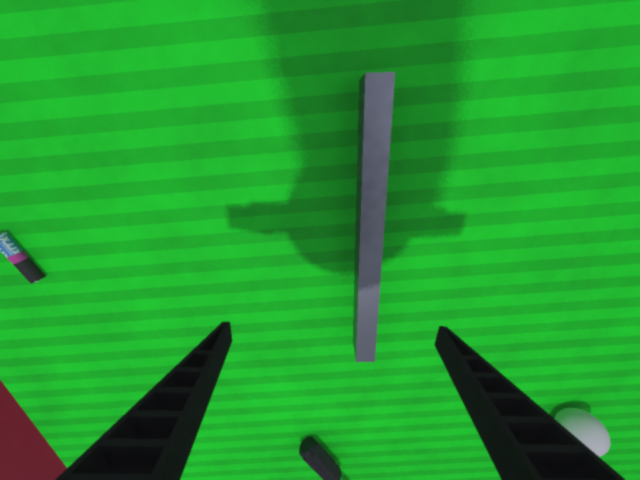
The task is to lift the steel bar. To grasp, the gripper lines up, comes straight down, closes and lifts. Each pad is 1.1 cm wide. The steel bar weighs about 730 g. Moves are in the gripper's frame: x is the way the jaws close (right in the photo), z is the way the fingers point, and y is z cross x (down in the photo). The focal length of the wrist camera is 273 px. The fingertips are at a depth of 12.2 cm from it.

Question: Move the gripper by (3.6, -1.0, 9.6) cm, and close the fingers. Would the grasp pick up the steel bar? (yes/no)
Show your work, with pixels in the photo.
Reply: Open fingertips: (315, 232) and (436, 235)
Their height above the table: 1.2 cm
Way in: clear.
The fingers overlap it by 1.3 cm from their tips.
Width at the pads: 1.6 cm
Once gripped, the pads press on it head-on.
Weight: about 730 g
Center of mass: (368, 242), 0.7 cm horizontally from the middle of where it's gripped
The pads can hold that.
Answer: yes

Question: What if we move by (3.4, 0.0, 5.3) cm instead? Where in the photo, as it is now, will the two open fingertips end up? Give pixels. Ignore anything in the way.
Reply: (311, 272) and (456, 276)

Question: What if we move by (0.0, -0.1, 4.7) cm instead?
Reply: (253, 274) and (406, 278)
